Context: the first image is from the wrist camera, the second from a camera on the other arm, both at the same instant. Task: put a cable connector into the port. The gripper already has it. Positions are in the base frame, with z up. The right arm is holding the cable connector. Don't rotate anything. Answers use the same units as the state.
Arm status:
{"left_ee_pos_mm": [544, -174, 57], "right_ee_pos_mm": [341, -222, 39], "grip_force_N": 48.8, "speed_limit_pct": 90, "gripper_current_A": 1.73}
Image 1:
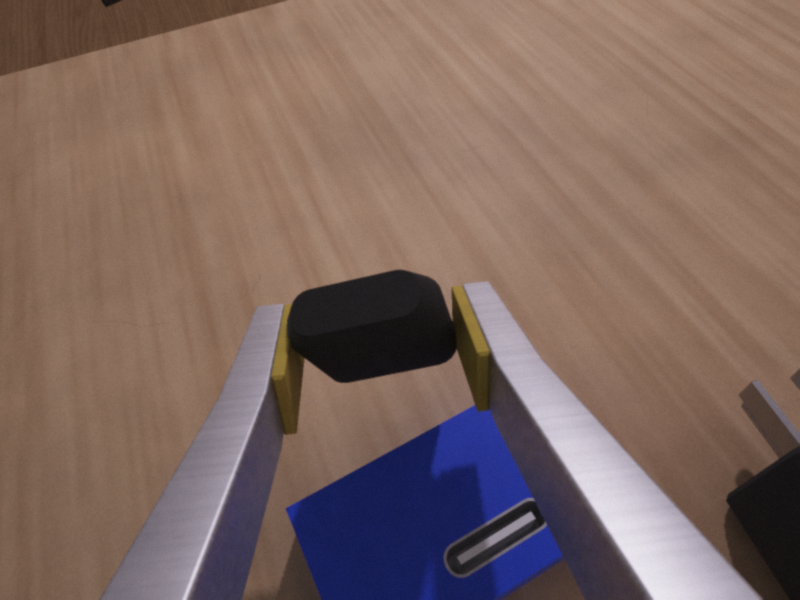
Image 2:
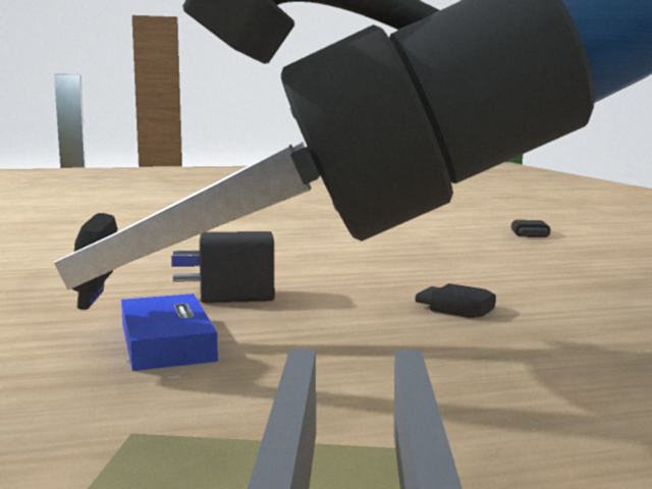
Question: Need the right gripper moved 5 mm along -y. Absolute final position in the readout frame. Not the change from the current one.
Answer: [341, -227, 39]
